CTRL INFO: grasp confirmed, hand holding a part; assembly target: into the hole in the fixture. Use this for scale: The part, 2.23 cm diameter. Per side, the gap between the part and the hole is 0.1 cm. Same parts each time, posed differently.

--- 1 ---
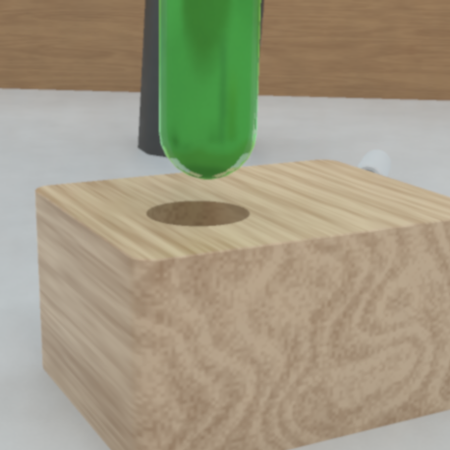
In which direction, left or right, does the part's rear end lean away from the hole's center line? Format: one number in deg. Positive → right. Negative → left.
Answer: +0.4

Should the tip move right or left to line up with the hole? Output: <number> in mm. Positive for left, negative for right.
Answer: +2
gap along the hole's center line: 9 mm

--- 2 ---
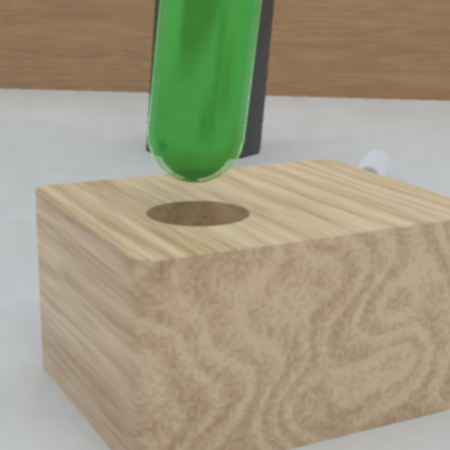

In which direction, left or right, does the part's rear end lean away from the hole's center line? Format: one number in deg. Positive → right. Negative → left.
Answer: +6.2

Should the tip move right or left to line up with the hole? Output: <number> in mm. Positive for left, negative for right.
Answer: -2
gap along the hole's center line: 8 mm

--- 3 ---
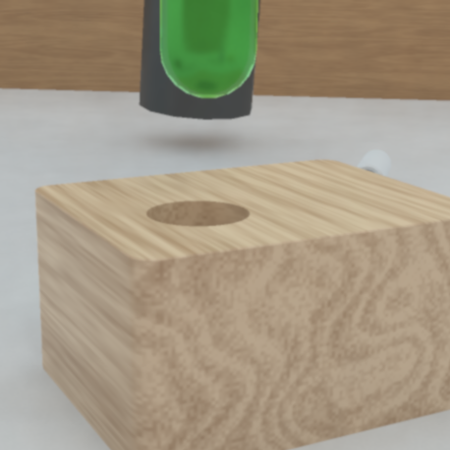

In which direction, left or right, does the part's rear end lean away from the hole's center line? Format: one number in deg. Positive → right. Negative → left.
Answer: +0.4

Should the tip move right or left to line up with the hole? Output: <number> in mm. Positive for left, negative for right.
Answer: +2
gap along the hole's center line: 26 mm

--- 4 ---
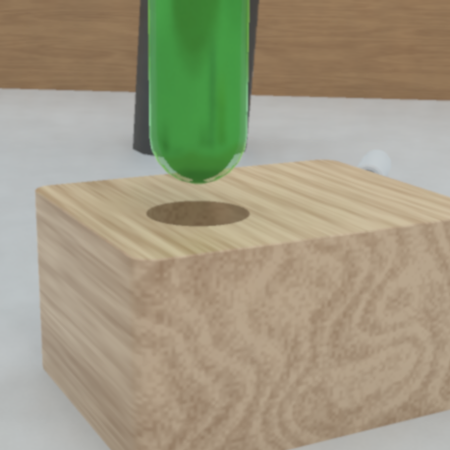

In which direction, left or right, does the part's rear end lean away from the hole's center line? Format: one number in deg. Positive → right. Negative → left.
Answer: 0.0

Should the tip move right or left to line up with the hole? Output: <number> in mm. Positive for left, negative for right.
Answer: 0
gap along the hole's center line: 7 mm

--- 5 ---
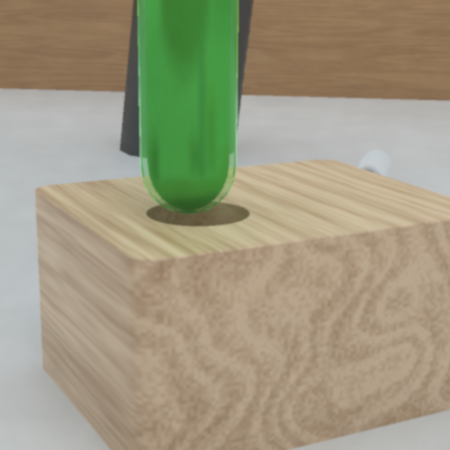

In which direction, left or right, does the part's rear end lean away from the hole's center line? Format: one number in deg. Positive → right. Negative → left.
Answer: -0.2

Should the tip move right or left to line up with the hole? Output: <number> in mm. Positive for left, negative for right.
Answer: -2
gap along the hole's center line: 0 mm

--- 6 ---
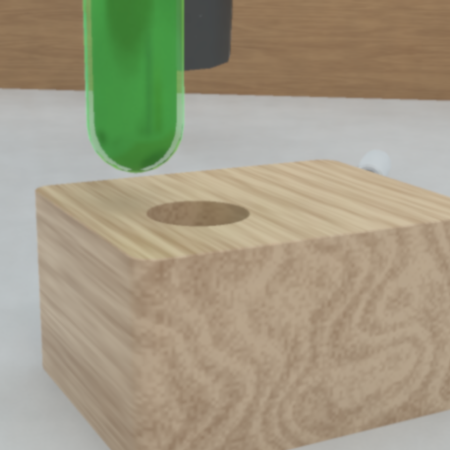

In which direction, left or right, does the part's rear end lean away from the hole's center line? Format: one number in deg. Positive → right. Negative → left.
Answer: 0.0

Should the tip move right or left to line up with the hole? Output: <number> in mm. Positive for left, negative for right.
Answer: -14
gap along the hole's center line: 10 mm
